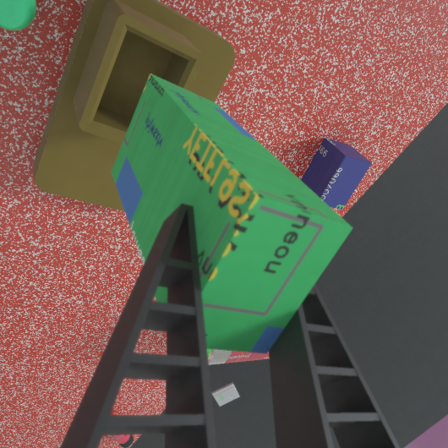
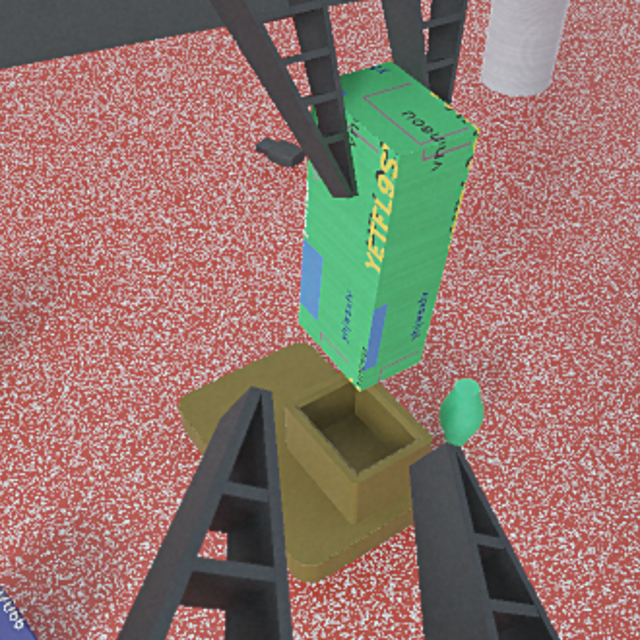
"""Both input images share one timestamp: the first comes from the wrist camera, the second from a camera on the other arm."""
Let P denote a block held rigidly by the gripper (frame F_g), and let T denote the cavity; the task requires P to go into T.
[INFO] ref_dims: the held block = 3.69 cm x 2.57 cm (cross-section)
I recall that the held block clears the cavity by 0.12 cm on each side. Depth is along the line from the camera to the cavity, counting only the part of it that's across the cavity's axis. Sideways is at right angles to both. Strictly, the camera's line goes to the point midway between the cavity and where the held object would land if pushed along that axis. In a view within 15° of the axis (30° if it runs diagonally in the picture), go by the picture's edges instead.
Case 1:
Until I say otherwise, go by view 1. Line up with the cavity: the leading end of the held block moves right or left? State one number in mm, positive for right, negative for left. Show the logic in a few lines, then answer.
Leading end at [163, 137], cavity at [141, 92]
Gap along the axis ≈ 40.0 mm
Pushed straight in, it lands at [140, 95]
Its miss has a component of 2.9 px left
Scale that way ≈ 2.36 px/mm
Offset = 2.9 / 2.36 = 1.2 mm
=> +1.2
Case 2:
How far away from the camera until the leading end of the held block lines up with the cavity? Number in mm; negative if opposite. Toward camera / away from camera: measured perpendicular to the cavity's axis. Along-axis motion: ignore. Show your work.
View 1: leading end at [163, 137], cavity at [141, 92]
View 2: leading end at [358, 342], cavity at [357, 420]
Let g be the gap along the axis, d the offset away from view 1's camera, and s the offset to the right in view 1
s ≈ -1.2 mm
In view 1 it looks 16.6 mm out along the axis: 0.39 g + 0.92 d + 0.01 s = 16.6
In view 2 it looks 27.0 mm out along the axis: 0.65 g - 0.76 s = 27.0
Solving: g = 40.1 mm, d = 1.0 mm
=> -1.0
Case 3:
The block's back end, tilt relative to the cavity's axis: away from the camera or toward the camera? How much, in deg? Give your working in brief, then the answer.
Leading end at [163, 137]
50 mm back along its center line: [207, 205]
If it were straight, that would be at [207, 217]
The difference has a component of 10.3 px toward the camera
At about 2.81 px/mm, that's 10.3 / 2.81 = 3.7 mm
Its back end leans asin(3.7 / 50) = 4° that way, so its leading end points away from the camera
=> toward, 4°
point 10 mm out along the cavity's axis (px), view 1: [146, 101]
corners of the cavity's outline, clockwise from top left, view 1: [128, 31], [190, 62], [153, 143], [93, 122]
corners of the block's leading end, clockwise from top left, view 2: [298, 322], [357, 297], [419, 362], [359, 391]
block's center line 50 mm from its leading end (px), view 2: [377, 221]
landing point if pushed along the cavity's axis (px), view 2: [354, 417]
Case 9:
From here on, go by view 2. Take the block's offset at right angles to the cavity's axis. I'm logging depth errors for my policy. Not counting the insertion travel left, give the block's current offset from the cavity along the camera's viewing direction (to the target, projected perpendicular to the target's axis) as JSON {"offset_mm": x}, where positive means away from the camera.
{"offset_mm": 1.2}
